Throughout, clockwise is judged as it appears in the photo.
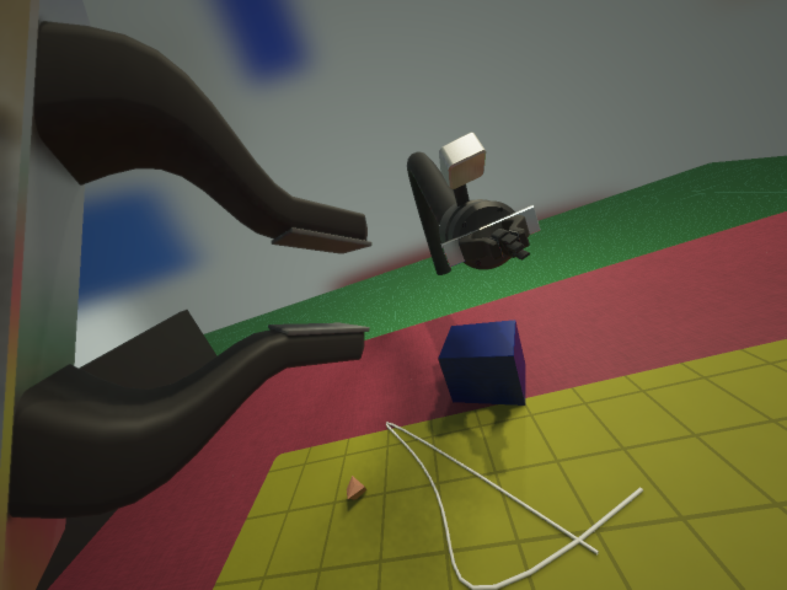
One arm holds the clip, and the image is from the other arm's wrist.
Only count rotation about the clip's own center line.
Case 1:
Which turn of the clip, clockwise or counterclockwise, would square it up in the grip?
clockwise
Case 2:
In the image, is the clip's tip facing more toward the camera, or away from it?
toward
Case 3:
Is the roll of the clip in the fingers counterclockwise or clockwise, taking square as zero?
counterclockwise
